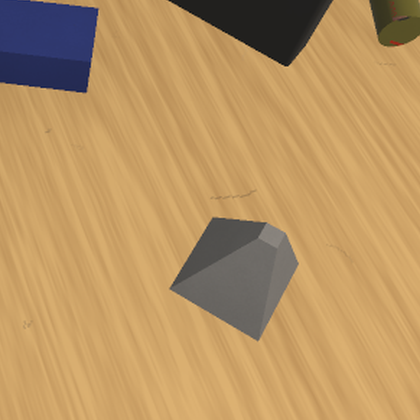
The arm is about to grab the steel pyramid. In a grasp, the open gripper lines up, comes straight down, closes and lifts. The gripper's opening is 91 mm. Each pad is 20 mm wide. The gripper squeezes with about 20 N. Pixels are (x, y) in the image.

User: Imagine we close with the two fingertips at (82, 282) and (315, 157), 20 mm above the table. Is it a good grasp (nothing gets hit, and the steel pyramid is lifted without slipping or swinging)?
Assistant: No
